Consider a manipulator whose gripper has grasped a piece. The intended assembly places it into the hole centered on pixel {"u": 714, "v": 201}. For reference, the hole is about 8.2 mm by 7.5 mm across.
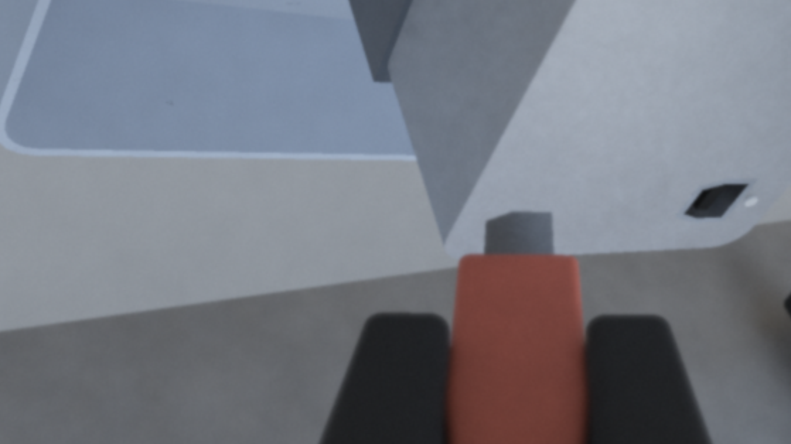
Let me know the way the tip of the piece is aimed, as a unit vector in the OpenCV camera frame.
[-0.02, -0.50, 0.86]
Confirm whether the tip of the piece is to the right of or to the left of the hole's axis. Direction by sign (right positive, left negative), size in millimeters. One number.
-24.6
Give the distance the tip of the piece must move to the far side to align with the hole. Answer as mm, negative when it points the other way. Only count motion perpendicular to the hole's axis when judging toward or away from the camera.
35.3
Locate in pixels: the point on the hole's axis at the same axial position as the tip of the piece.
(751, 281)
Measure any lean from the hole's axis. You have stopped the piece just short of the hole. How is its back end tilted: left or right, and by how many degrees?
Left, 6°
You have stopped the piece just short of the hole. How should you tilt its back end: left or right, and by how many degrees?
Right, 6°
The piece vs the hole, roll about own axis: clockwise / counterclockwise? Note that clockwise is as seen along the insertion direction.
Counterclockwise
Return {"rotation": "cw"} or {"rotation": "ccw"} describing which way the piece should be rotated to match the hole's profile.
{"rotation": "cw"}
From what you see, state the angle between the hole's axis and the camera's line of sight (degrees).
62 deg
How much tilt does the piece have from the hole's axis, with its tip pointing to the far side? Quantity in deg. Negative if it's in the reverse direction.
33
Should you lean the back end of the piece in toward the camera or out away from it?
away
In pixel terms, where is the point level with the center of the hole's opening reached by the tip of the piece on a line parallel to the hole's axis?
(484, 145)
